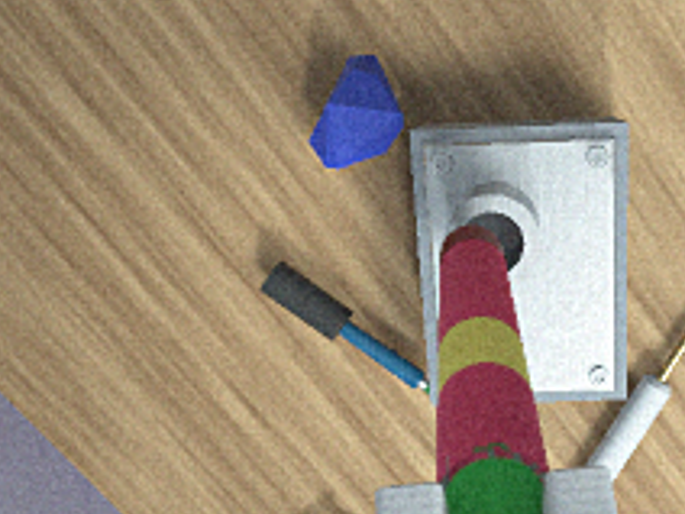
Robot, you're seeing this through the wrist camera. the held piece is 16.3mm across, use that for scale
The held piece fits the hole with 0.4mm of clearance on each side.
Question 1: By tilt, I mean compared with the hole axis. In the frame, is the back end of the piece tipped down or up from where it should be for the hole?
down

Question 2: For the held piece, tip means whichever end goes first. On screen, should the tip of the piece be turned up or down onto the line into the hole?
down

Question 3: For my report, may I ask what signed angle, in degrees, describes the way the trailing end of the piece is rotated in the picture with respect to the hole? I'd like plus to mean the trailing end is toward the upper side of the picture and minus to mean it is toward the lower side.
-6°

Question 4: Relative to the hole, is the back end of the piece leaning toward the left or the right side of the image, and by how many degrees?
Toward the right side, 5 degrees

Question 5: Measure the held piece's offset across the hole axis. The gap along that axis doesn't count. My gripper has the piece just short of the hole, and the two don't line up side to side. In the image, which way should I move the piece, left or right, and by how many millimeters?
Right, 4.9 mm

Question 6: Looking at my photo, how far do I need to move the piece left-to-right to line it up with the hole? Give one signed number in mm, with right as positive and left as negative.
+4.9 mm

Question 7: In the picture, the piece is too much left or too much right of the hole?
Too much left
